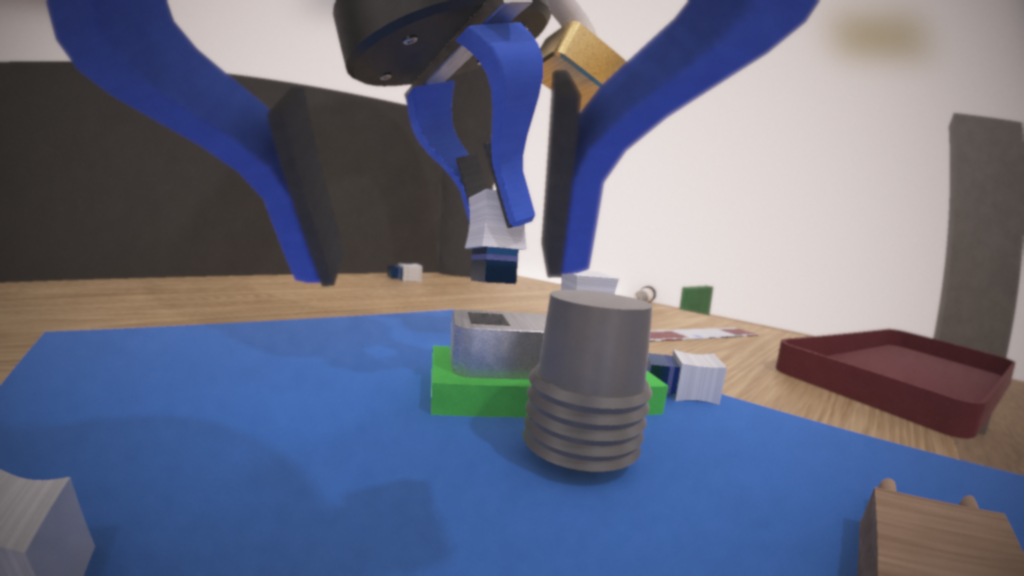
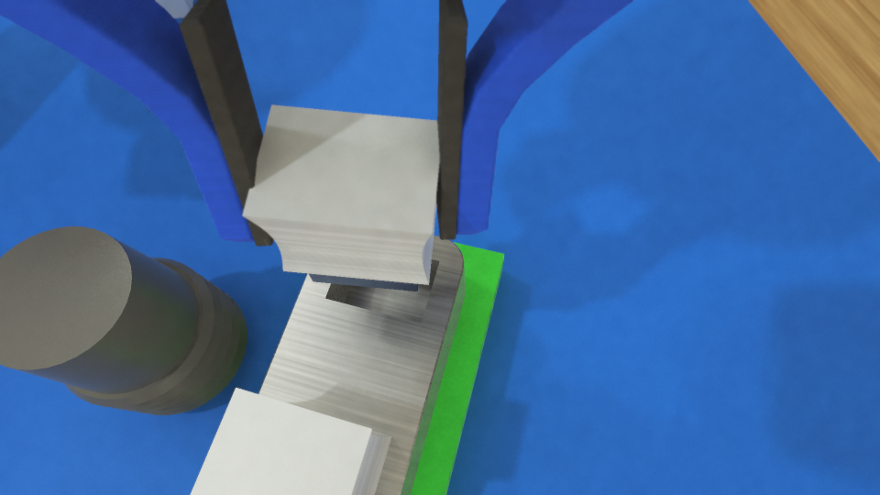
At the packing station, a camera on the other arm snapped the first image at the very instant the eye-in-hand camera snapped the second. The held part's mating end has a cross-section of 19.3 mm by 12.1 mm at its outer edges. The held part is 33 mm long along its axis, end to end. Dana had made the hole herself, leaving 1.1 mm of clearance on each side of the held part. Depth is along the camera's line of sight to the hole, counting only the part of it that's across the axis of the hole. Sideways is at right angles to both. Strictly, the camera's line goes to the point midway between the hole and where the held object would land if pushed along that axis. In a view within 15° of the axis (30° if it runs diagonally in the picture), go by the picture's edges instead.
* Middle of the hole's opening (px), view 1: (487, 318)
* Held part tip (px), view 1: (492, 282)
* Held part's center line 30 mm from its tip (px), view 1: (497, 203)
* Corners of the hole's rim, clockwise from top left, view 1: (467, 312), (502, 314), (510, 326), (471, 323)
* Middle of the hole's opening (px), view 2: (382, 279)
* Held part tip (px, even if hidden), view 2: (370, 258)
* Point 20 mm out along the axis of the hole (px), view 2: (364, 241)
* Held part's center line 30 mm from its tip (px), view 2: (350, 177)
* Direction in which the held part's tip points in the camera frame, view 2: [-0.04, 0.38, 0.92]
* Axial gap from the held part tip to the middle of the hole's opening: 13.9 mm
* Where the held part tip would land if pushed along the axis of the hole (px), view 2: (382, 282)
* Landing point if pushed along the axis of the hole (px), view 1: (489, 318)

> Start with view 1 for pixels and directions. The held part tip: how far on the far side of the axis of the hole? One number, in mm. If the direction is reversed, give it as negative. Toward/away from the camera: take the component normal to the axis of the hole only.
0.3

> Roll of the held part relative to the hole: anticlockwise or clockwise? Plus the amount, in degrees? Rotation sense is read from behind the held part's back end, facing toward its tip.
Anticlockwise, 11°

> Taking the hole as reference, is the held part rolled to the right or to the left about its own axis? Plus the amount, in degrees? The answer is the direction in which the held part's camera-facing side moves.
Right, 11°

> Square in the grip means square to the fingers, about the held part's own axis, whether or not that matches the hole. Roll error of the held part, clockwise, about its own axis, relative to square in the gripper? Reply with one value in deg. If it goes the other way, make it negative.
8

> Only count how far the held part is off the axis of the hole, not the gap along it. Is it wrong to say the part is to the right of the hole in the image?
No

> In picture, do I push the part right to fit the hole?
No

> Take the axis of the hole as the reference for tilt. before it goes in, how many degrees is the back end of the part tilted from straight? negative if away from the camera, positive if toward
-6°
